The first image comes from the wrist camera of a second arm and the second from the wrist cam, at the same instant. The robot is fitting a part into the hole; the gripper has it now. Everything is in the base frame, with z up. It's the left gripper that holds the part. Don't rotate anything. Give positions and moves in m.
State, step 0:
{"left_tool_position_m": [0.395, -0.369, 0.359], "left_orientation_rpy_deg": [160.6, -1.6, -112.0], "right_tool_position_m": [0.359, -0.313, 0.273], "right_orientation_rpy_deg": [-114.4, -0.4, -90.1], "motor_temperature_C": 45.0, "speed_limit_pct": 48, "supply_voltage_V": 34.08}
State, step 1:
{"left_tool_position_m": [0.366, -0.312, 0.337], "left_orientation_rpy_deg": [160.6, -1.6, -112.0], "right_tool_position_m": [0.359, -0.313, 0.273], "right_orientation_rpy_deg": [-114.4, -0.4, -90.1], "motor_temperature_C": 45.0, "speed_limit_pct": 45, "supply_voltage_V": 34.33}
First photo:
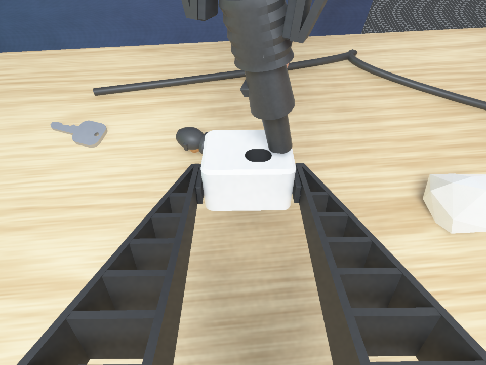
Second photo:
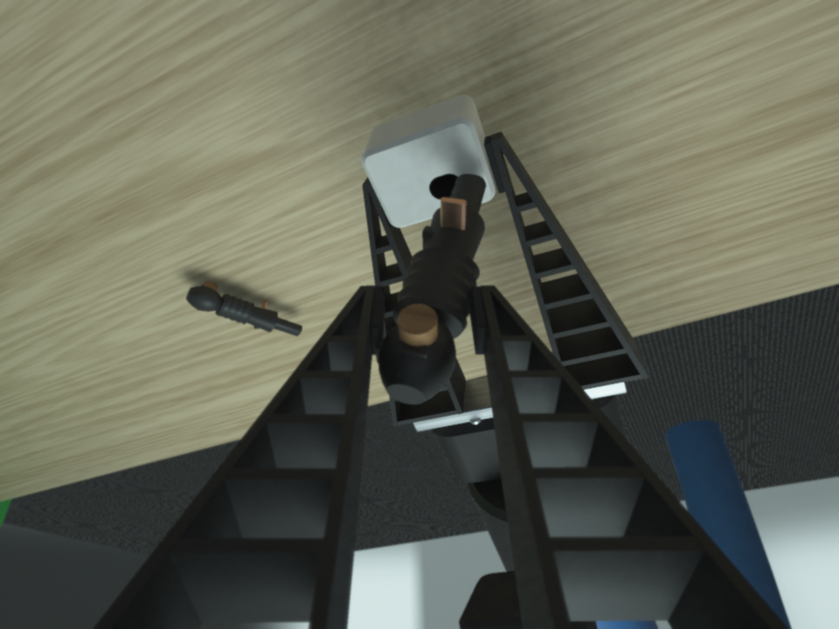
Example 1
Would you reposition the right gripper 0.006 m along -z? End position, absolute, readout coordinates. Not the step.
[0.359, -0.313, 0.267]

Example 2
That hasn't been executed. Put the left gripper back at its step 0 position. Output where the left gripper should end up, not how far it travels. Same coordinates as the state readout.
[0.395, -0.369, 0.359]
